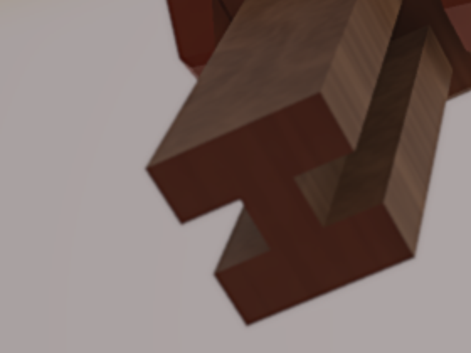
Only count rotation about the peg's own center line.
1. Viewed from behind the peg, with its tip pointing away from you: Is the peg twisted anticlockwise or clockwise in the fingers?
clockwise
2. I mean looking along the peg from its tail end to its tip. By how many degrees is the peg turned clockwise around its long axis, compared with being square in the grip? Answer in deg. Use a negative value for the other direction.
10
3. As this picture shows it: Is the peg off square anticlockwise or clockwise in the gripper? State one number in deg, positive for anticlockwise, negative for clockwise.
10
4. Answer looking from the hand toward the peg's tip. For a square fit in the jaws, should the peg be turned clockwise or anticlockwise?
anticlockwise
